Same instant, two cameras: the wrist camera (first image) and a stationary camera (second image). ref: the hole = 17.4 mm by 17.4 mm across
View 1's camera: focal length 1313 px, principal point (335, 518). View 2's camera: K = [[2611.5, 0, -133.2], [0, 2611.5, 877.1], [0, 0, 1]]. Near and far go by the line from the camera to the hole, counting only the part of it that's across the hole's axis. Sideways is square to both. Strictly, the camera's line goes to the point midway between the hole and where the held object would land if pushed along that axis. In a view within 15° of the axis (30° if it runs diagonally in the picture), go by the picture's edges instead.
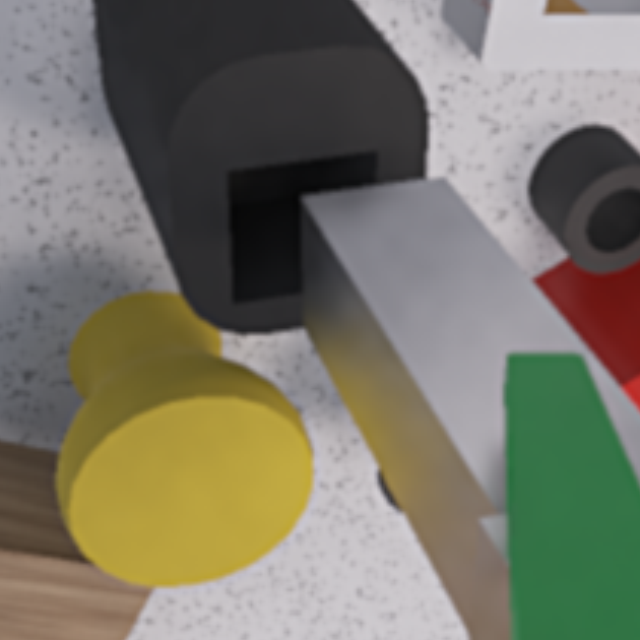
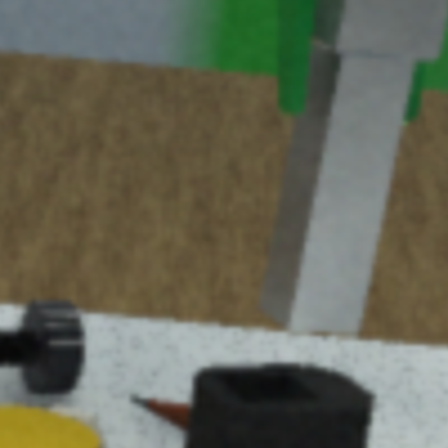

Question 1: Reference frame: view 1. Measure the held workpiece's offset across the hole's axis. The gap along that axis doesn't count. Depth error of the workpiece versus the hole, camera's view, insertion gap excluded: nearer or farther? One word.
nearer
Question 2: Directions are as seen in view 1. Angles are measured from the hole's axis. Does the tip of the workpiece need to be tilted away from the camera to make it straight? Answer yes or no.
no
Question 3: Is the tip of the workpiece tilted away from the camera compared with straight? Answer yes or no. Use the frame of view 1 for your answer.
yes
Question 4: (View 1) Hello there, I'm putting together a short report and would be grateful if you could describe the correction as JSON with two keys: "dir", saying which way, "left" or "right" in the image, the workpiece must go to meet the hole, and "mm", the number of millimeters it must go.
{"dir": "left", "mm": 5}
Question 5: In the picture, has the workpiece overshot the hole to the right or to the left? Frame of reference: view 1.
It has overshot to the right.
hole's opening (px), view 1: (303, 229)
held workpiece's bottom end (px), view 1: (372, 254)
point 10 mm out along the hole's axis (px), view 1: (328, 275)
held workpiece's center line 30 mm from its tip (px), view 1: (479, 414)
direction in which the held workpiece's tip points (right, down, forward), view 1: [-0.29, -0.62, 0.73]
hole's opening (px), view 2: (268, 387)
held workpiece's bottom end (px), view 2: (307, 320)
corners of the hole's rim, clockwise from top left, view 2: (212, 374), (290, 373), (324, 400), (245, 402)
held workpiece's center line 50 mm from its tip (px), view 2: (358, 67)
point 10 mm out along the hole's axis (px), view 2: (274, 340)
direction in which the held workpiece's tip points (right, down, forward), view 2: [-0.12, 0.88, 0.46]
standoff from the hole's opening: 15 mm
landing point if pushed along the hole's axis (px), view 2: (297, 392)
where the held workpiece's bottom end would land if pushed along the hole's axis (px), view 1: (330, 185)
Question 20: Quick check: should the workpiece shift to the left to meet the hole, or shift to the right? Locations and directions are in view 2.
It should shift to the left.
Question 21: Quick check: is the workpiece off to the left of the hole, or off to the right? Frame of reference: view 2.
It's off to the right.
